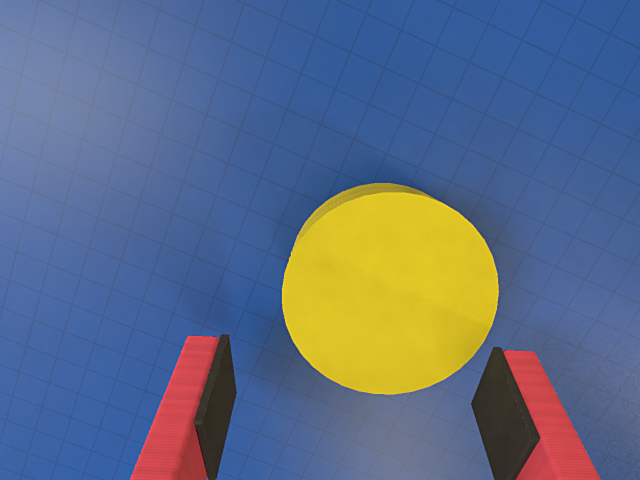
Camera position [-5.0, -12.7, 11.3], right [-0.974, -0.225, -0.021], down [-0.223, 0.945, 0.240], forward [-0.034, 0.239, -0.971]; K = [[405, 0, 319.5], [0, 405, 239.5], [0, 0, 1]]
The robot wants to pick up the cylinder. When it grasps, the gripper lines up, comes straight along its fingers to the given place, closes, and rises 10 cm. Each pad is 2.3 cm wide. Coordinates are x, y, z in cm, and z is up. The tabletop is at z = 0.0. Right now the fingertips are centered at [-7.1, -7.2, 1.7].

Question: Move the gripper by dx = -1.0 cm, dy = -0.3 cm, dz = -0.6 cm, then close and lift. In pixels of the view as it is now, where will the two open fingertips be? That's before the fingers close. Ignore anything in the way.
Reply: [275, 351] and [511, 362]

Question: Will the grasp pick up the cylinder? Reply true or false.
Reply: true
